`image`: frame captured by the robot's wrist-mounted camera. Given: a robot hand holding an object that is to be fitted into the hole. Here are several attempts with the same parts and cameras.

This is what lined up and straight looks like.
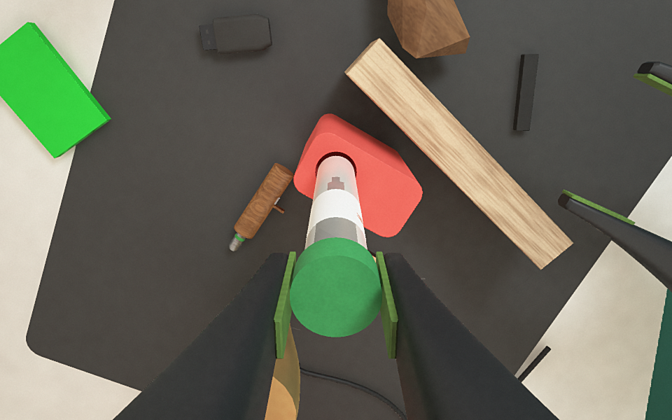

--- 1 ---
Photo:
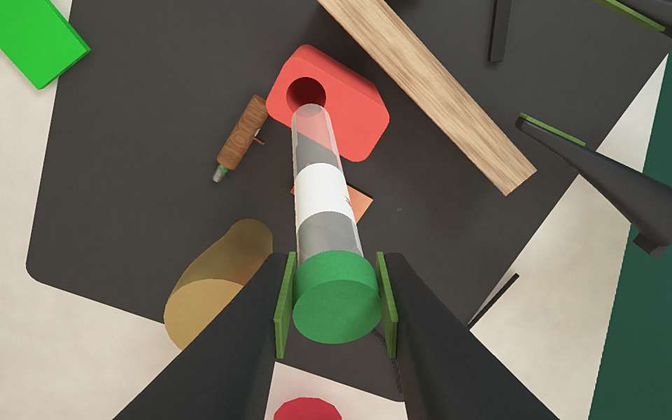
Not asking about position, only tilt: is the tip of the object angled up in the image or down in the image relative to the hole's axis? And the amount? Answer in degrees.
Up, 8°
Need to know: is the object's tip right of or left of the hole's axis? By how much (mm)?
Right, 3.8 mm
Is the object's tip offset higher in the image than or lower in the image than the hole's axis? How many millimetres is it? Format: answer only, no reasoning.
Lower, 5.4 mm
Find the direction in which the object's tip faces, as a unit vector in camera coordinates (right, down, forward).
[-0.10, -0.55, 0.83]

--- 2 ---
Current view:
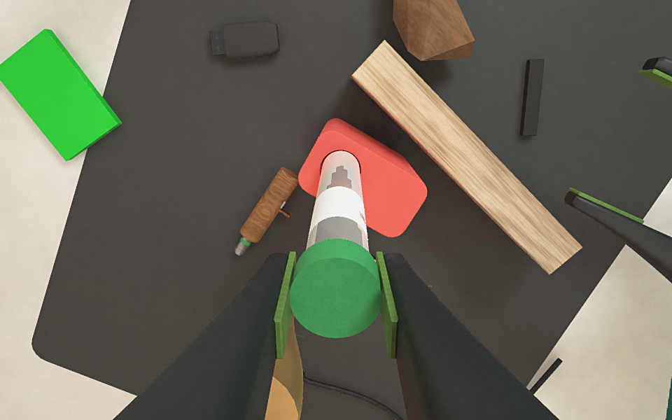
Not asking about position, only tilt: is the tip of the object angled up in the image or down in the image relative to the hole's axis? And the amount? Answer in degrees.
Up, 4°
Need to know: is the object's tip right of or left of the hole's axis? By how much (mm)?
Right, 0.2 mm
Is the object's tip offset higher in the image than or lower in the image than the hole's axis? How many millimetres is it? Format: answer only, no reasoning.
Higher, 1.8 mm
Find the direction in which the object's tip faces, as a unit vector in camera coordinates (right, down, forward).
[0.02, -0.35, 0.94]

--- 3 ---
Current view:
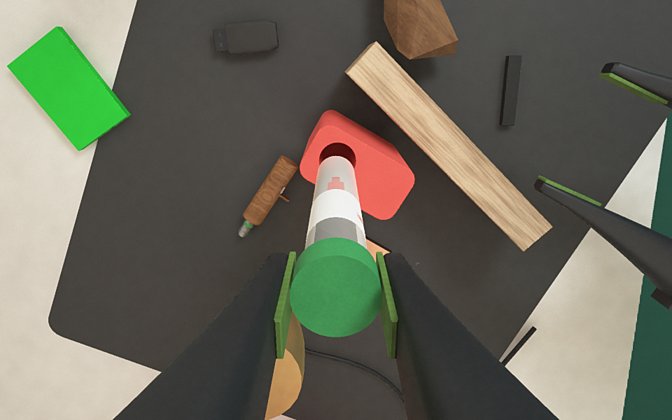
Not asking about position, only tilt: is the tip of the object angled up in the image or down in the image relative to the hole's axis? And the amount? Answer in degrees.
0°
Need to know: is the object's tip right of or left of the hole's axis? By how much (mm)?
Left, 0.9 mm
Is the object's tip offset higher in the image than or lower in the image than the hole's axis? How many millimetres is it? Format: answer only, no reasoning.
Higher, 0.3 mm
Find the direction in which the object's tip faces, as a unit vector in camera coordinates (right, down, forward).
[0.00, -0.32, 0.95]

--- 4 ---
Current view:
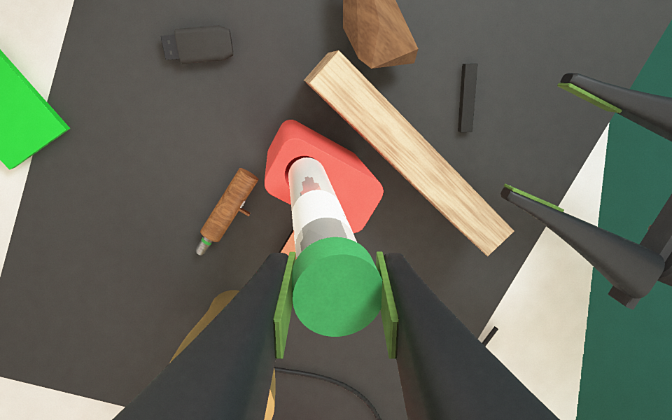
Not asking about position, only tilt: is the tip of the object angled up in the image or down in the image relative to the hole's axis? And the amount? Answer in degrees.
0°
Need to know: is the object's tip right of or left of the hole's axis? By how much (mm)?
Right, 0.3 mm
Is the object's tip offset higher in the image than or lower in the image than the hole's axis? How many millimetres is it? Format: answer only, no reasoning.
Higher, 4.5 mm
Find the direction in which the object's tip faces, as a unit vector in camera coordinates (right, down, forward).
[-0.13, -0.32, 0.94]
